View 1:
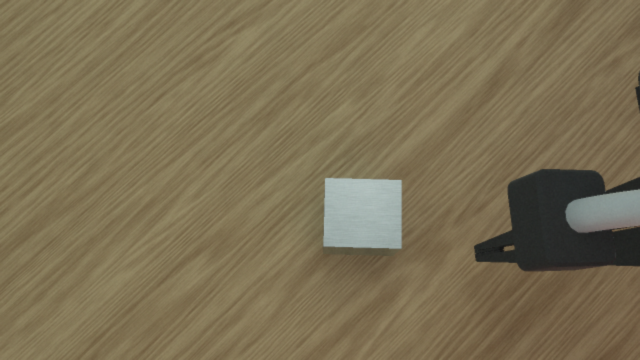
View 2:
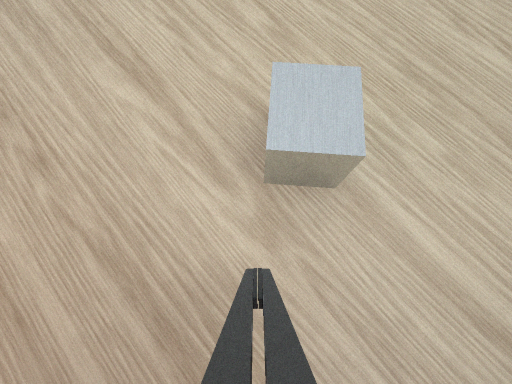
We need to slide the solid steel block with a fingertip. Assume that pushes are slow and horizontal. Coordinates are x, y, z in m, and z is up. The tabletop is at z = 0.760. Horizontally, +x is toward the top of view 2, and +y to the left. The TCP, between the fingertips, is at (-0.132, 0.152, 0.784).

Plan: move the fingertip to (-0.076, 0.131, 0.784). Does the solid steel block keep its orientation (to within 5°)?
Yes.
